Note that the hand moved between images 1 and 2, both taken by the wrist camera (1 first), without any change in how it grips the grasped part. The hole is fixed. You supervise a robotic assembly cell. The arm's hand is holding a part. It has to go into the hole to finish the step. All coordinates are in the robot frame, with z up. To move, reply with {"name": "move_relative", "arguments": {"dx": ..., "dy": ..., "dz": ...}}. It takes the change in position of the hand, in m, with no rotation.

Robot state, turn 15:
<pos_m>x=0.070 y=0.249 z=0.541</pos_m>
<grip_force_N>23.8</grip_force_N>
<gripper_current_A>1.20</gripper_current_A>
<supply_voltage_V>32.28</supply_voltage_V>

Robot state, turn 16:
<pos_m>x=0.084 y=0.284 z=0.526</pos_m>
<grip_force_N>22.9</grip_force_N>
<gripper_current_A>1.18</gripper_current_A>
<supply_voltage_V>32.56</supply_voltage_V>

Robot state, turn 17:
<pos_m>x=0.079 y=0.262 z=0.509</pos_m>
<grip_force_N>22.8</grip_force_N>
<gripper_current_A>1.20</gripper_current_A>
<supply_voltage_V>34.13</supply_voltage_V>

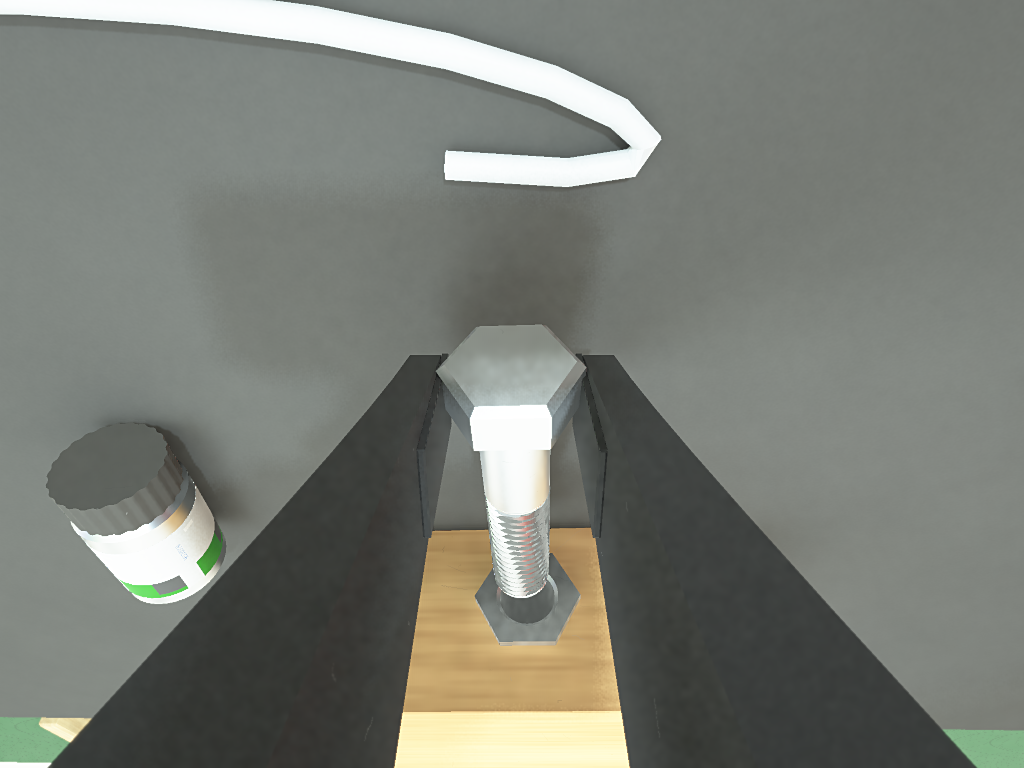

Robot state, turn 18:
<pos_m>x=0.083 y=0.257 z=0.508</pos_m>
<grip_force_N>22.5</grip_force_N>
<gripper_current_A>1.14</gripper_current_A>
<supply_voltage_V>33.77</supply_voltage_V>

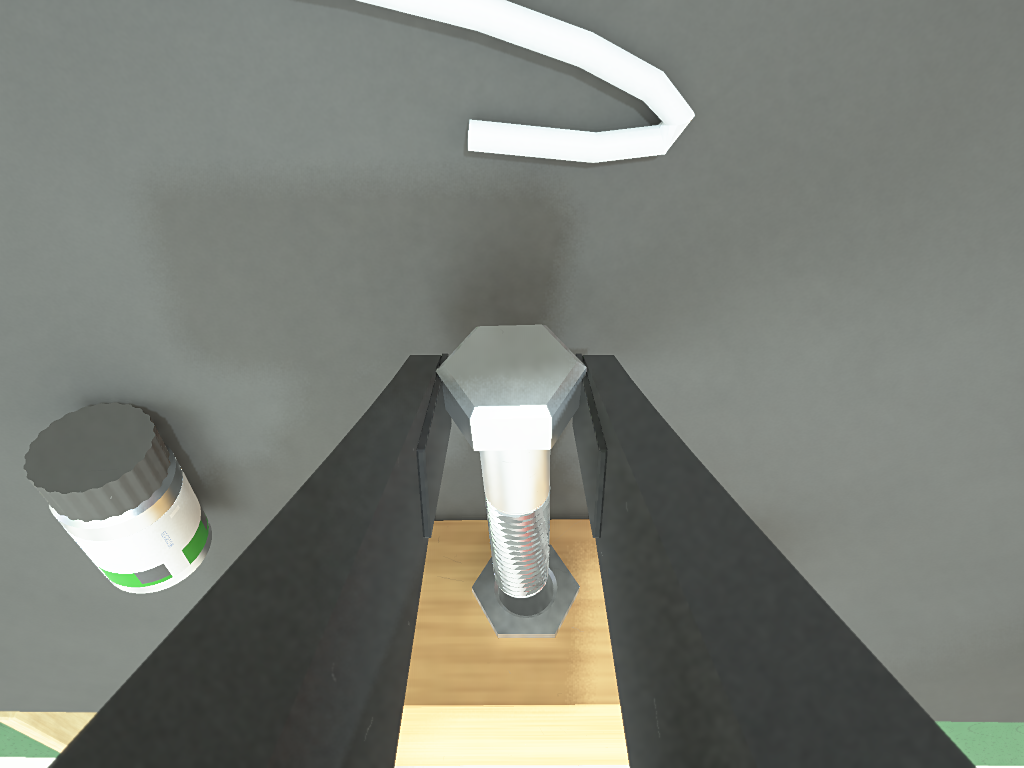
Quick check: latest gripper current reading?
1.14 A

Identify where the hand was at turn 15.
x=0.070 y=0.249 z=0.541
